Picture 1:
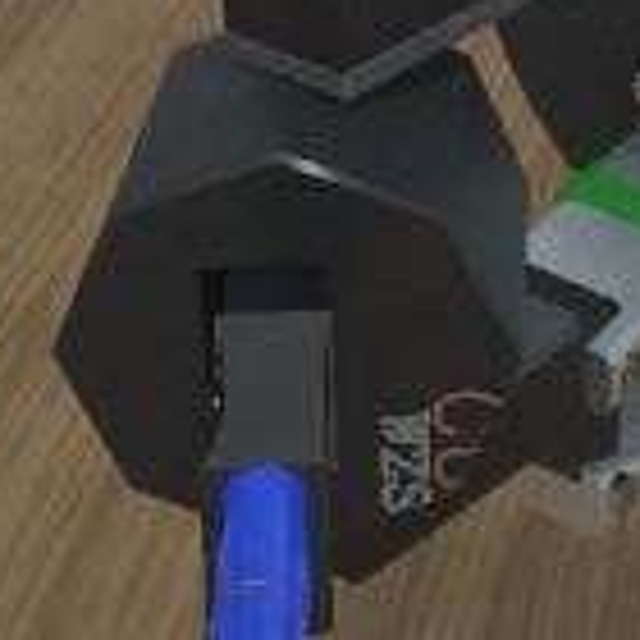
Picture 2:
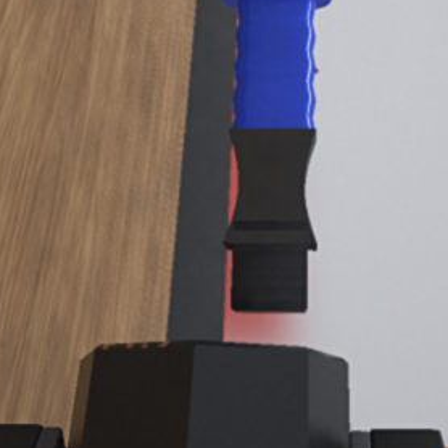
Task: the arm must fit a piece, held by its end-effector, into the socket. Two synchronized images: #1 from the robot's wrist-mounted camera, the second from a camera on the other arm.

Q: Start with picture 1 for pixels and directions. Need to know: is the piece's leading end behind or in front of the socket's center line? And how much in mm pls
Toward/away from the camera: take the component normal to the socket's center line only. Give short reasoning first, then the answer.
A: Picture 1: tip at [281, 321], socket at [258, 338]
Picture 2: tip at [269, 311], socket at [230, 358]
Let g be the gap along the axis, d the offset away from picture 1's camera, and s the offset to the right in picture 1
s ≈ 1.3 mm
In picture 1 it looks -1.5 mm out along the axis: 0.58 g + 0.81 d - 0.01 s = -1.5
In picture 2 it looks 5.9 mm out along the axis: 1.0 g - 0.03 d + 0.09 s = 5.9
Solving: g = 5.6 mm, d = -5.9 mm
Answer: in front, 5.9 mm

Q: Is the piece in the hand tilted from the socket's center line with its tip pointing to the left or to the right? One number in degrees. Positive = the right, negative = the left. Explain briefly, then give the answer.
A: Tip at [281, 321]
20 mm back along its center line: [270, 501]
If it were straight, that would be at [238, 501]
The difference has a component of 30.7 px to the right
At about 15.81 px/mm, that's 30.7 / 15.81 = 1.9 mm
Its back end leans asin(1.9 / 20) = 5° that way, so its tip points to the left
Answer: -5
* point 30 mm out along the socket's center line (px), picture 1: [188, 616]
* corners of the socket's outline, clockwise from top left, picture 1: [198, 272], [313, 273], [317, 403], [206, 401]
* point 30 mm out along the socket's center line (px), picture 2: [241, 150]
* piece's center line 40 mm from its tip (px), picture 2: [275, 43]
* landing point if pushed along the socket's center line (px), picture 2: [268, 356]
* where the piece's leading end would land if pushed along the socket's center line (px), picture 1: [291, 278]
